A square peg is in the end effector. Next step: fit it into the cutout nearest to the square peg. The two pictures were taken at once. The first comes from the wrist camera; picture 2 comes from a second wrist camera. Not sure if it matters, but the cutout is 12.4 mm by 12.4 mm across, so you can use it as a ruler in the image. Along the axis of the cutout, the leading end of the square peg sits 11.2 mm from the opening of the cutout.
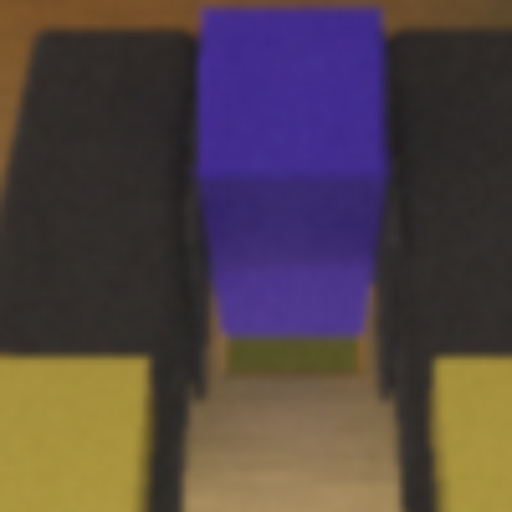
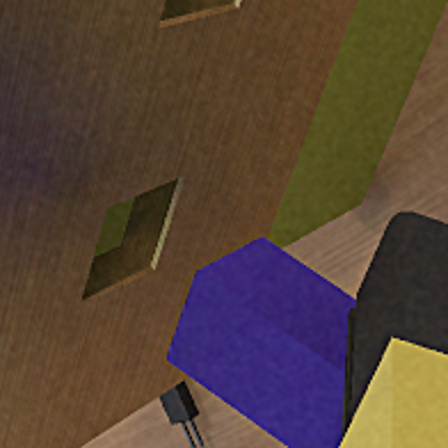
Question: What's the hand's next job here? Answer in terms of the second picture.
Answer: It's lined up and straight, so push it straight in.
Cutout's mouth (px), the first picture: (292, 306)
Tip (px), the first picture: (292, 270)
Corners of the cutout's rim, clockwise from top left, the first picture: (226, 243), (357, 243), (359, 370), (224, 370)
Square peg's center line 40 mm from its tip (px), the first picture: (292, 89)
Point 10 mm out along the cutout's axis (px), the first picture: (291, 275)
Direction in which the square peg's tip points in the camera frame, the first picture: [0.00, 0.40, 0.92]
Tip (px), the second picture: (212, 295)
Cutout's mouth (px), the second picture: (132, 241)
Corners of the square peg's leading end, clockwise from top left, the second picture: (194, 269), (260, 234), (228, 319), (163, 358)
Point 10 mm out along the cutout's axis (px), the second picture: (203, 289)
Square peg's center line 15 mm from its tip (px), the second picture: (323, 372)
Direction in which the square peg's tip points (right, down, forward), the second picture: [-0.81, -0.55, 0.21]
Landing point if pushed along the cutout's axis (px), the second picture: (133, 241)
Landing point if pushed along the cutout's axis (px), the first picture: (292, 305)
